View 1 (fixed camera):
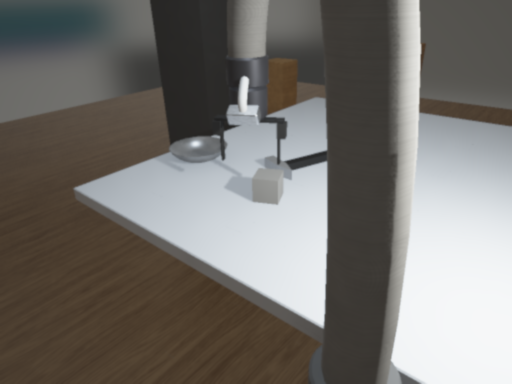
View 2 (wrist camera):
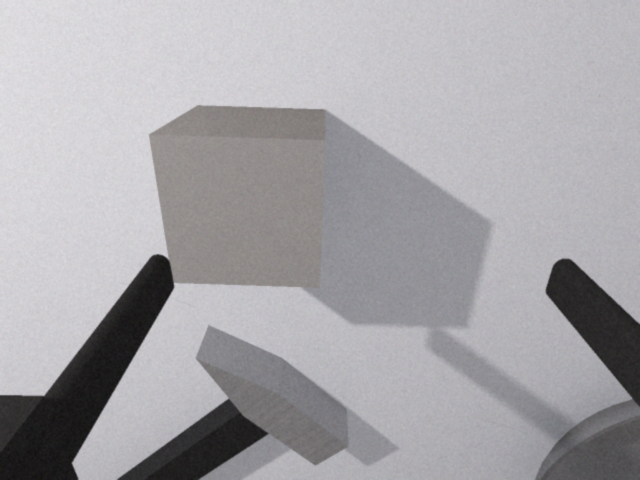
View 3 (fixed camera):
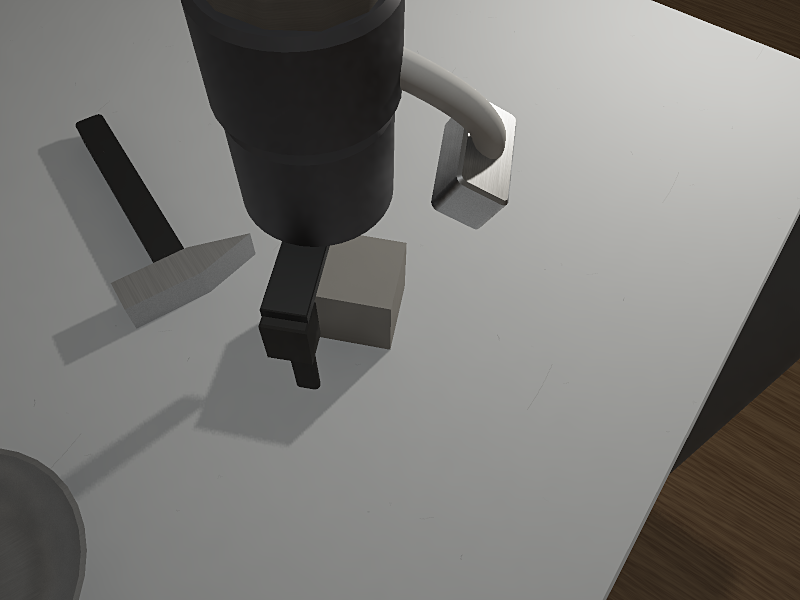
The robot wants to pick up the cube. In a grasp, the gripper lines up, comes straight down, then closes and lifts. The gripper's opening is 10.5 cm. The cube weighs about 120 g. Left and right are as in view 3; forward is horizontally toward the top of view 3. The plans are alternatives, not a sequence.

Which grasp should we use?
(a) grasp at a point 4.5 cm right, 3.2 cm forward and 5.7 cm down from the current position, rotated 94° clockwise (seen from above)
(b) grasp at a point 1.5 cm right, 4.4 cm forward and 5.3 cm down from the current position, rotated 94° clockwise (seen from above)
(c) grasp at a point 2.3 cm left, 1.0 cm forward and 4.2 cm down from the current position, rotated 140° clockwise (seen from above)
(b)

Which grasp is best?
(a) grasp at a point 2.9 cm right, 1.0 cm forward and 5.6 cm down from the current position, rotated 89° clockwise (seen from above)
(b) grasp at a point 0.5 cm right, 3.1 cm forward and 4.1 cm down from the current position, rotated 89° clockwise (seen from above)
(b)

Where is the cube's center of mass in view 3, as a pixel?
(360, 290)

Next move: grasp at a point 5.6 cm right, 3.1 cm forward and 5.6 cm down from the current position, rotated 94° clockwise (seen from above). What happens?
A finger hits the cube on the way in.

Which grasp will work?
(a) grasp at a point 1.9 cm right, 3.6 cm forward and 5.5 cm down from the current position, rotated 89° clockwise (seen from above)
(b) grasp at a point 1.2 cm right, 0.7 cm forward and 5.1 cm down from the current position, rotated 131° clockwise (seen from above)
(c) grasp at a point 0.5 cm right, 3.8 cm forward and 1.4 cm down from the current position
(a)

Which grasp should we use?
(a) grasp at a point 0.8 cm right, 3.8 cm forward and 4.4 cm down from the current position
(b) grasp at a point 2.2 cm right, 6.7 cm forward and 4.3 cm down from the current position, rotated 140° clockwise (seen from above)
(a)

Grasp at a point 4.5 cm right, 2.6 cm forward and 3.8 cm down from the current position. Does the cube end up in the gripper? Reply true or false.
false
